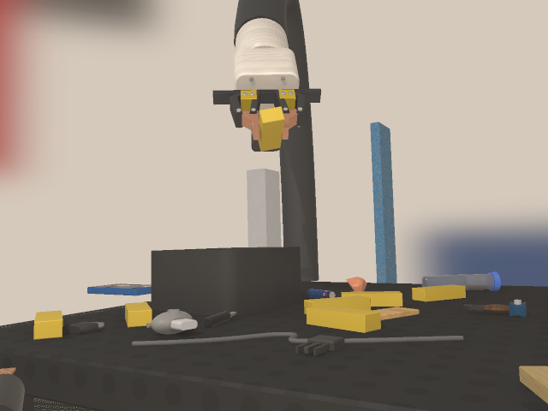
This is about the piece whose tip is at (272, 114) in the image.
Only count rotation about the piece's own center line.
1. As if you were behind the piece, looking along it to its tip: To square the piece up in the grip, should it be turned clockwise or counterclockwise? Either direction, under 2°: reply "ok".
Counterclockwise
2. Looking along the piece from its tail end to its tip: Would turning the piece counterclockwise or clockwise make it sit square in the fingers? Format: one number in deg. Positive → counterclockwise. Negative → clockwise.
10.1
